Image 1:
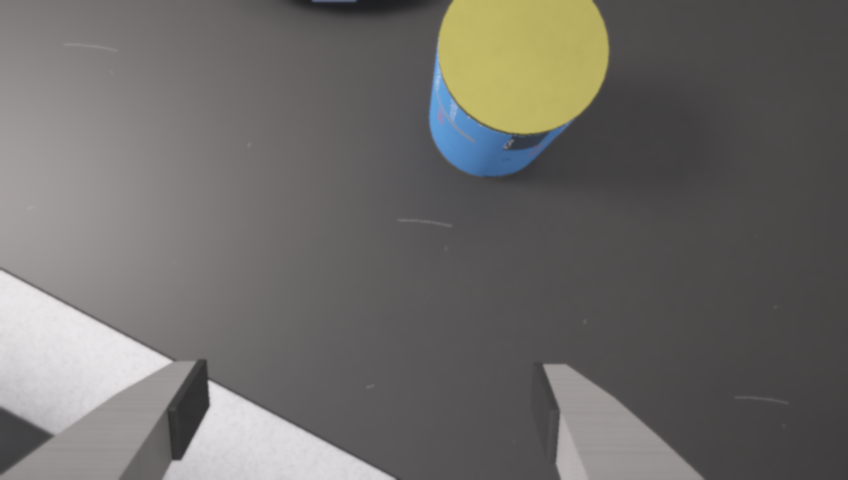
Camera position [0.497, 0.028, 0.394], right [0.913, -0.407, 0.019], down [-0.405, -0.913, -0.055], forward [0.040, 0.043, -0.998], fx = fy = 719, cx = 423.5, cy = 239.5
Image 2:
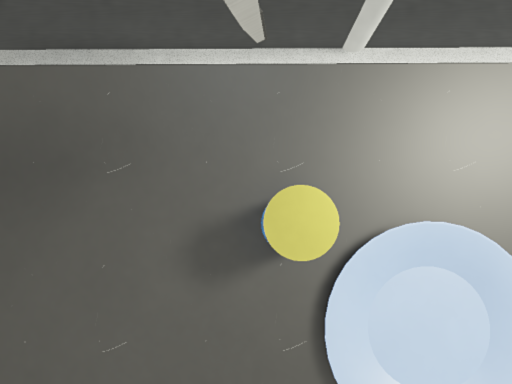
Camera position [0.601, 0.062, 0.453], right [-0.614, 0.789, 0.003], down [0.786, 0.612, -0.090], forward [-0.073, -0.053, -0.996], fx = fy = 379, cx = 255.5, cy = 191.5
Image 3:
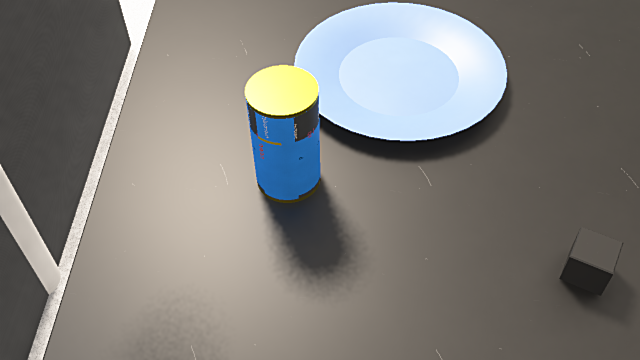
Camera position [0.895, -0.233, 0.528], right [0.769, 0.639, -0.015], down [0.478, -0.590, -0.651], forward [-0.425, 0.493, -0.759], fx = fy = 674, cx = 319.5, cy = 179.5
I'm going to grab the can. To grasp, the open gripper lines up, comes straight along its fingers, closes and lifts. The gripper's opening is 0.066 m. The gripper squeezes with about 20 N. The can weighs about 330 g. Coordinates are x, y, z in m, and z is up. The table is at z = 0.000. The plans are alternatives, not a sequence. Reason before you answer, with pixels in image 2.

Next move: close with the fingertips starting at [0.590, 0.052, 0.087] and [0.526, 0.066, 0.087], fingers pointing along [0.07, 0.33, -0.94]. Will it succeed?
Open fingertips: [253, 211] and [305, 168]
Their height above the table: 0.087 m
Way in: clear.
The fingers overlap it by 0.009 m from their tips.
They meet a corner or a slope.
That's too steep for friction to hold.
Answer: No.

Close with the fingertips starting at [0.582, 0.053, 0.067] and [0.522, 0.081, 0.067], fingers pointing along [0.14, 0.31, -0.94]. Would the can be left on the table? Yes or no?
Open fingertips: [259, 206] and [316, 177]
Their height above the table: 0.067 m
Way in: clear.
The fingers overlap it by 0.020 m from their tips.
They only catch its edge, so the first finger pushes it aside.
Answer: Yes
